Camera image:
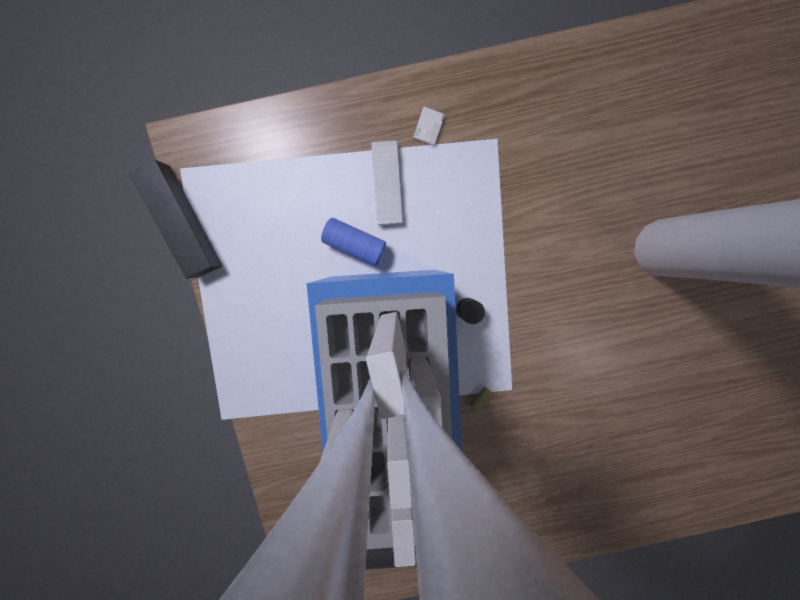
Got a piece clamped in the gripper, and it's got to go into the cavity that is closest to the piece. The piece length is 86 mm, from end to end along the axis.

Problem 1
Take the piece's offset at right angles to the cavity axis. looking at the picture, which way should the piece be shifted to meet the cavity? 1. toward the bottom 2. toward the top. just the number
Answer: 1

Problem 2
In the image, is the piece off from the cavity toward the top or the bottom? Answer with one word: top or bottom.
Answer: top

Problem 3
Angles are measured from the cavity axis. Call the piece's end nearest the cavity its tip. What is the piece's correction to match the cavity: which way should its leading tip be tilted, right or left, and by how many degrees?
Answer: Left, 2.4 degrees

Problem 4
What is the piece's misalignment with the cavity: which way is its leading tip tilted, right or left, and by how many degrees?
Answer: Right, 2.4 degrees

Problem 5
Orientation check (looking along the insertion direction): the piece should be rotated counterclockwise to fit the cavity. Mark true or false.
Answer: False

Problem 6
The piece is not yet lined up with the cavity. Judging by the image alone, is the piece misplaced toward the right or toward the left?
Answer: Toward the right

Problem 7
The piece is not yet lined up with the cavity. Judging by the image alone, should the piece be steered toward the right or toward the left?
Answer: Toward the left

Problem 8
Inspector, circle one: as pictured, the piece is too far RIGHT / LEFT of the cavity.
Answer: Right
